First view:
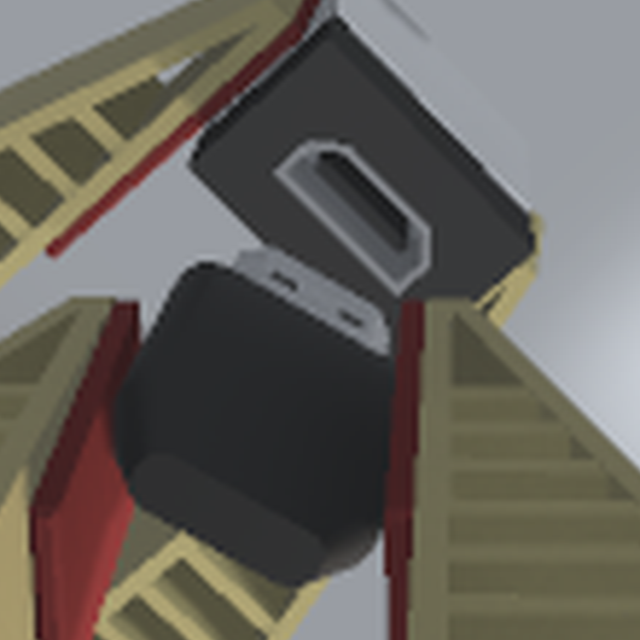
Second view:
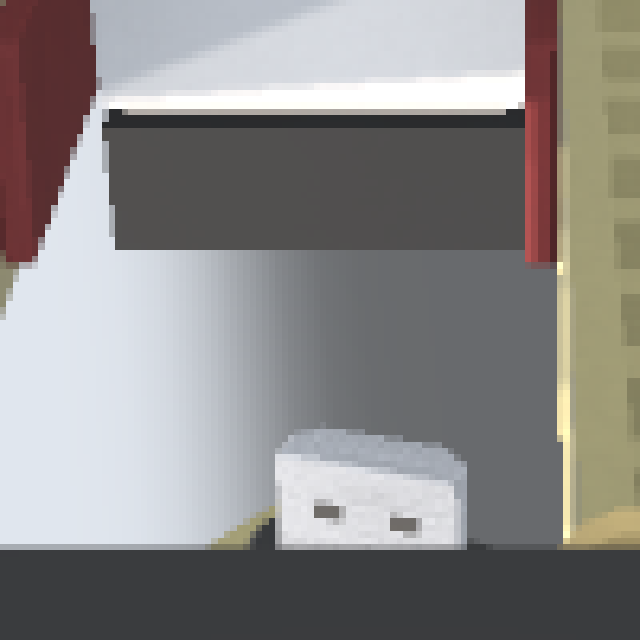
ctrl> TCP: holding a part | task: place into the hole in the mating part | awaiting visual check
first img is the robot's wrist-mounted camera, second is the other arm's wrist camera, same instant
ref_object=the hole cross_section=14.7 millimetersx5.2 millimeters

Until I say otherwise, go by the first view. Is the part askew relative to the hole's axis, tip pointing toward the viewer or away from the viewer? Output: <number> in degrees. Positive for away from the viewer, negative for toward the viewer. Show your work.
If it were straight, the part would be seen about 21° from end-on
It's seen about 28° from end-on
Its rear end leans 28 - 21 = 7° away from the viewer, so its tip points toward the viewer
Answer: -7
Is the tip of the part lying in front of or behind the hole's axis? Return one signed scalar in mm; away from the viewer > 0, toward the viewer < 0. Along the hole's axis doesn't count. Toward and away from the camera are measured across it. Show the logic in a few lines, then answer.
The first view: tip at (313, 297), hole at (362, 210)
The second view: tip at (375, 451), hole at (330, 170)
Let g be the gap along the axis, d the offset away from the first view's camera, and s the offset to the right in the first view
s ≈ -3.0 mm
In the first view it looks 7.5 mm out along the axis: 0.32 g + 0.95 d + 0.02 s = 7.5
In the second view it looks 20.8 mm out along the axis: 0.81 g + 0.43 d - 0.4 s = 20.8
Solving: g = 24.3 mm, d = -0.2 mm
Answer: -0.2
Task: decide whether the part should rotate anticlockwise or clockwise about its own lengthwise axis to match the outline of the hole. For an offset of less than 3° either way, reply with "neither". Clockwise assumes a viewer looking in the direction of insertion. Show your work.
Across its tip, its midline runs from (238, 253) to (387, 340)
Matched to the hole, that would run from (252, 237) to (373, 356)
So it's rolled about 16° anticlockwise
Answer: clockwise
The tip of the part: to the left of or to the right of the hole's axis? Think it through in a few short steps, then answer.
Tip at (313, 297), hole at (362, 210)
Gap along the axis ≈ 24.4 mm
Pushed straight in, it lands at (330, 203)
Its miss has a component of 32.6 px to the left
Scale that way ≈ 10.99 px/mm
Offset = 32.6 / 10.99 = 3.0 mm
Answer: left
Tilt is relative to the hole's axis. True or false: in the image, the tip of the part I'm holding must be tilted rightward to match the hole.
False
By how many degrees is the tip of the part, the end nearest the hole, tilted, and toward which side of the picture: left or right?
5° to the right
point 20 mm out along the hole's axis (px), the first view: (351, 287)
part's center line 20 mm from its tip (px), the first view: (267, 418)
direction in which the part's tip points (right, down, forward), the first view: [0.10, -0.44, 0.89]
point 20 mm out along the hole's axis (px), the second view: (340, 391)
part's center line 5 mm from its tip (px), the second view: (376, 508)
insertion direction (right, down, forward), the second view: [0.00, -0.88, -0.47]
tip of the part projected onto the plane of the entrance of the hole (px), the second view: (364, 184)
